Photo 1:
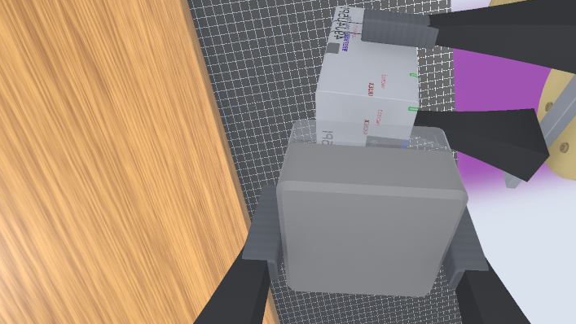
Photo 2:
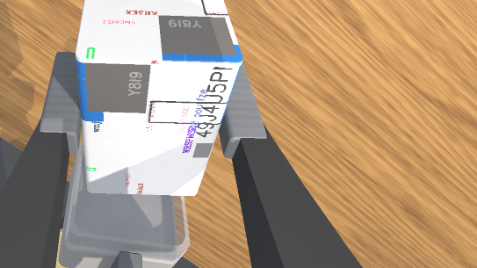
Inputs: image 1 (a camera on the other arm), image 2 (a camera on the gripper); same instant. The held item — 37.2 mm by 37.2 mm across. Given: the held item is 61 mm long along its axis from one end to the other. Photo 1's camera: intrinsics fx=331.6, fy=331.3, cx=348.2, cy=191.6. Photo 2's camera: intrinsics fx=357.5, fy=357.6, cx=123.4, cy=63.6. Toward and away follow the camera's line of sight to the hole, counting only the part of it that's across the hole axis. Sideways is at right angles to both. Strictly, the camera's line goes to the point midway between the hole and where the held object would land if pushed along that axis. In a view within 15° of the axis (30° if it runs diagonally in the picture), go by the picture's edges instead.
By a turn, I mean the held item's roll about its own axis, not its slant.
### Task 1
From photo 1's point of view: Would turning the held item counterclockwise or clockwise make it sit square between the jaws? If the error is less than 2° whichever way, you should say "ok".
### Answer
ok
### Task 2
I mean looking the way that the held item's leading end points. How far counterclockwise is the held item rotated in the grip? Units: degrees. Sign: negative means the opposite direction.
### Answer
0
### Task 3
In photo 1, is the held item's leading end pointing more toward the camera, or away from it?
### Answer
Toward
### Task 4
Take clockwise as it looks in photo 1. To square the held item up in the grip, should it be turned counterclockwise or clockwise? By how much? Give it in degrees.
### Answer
0°
